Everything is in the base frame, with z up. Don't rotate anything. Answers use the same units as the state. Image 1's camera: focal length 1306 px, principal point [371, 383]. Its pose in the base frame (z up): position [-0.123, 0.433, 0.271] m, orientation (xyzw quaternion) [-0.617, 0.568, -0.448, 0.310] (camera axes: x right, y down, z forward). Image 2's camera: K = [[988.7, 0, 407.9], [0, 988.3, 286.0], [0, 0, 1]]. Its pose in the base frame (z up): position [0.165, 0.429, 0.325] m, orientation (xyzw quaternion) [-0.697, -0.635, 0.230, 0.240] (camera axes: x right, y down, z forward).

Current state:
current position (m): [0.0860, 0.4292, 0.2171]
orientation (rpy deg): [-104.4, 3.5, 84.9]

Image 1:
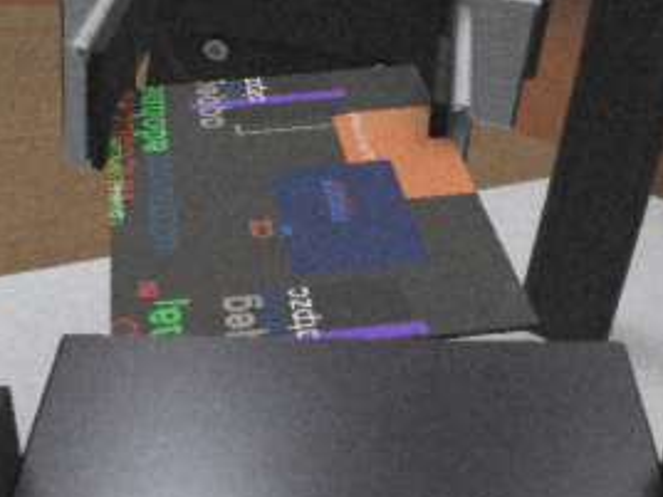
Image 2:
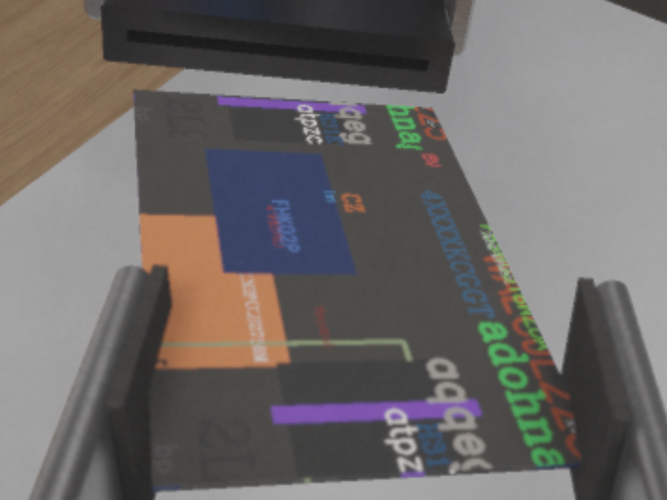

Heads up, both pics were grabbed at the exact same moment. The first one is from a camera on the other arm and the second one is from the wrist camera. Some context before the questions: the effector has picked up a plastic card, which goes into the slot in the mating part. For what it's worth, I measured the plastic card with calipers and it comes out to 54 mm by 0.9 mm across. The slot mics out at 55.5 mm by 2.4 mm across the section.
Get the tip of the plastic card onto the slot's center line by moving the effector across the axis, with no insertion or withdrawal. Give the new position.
[0.0852, 0.4280, 0.2212]
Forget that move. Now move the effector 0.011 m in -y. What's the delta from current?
[0.0000, -0.0110, 0.0000]
